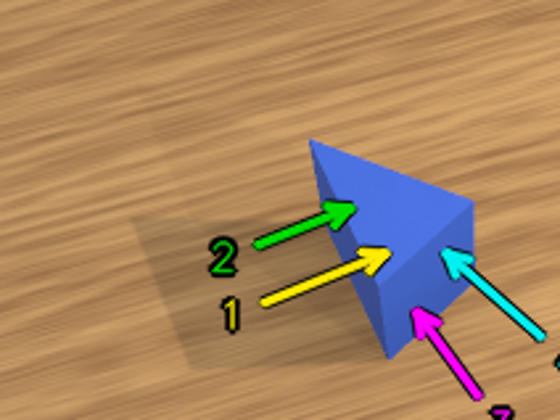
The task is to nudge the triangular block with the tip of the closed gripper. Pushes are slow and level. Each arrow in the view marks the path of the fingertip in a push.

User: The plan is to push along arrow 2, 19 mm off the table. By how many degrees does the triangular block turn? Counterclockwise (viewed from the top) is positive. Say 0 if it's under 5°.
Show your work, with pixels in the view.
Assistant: The push goes from (257, 245) to (350, 208).
In the view, it goes mostly right.
The center of mass is at (391, 249). Projected to the push's height, it's at (391, 254).
The push's line passes above the center of mass.
Pushing right, above the center of mass, turns it clockwise.
Answer: -36
